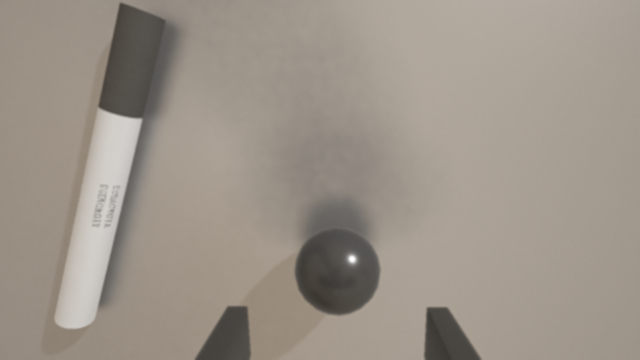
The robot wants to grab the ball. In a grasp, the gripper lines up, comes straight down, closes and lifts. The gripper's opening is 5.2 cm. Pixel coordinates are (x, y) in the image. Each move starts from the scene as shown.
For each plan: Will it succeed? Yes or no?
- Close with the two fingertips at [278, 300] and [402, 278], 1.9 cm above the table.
Yes
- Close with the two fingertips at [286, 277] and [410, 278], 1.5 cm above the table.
Yes
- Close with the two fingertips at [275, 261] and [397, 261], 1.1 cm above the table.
Yes
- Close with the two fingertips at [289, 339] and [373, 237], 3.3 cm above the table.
No
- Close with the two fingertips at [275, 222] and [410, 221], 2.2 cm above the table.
No
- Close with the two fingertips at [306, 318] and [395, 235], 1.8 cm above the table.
Yes
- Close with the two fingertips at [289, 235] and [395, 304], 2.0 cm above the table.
Yes
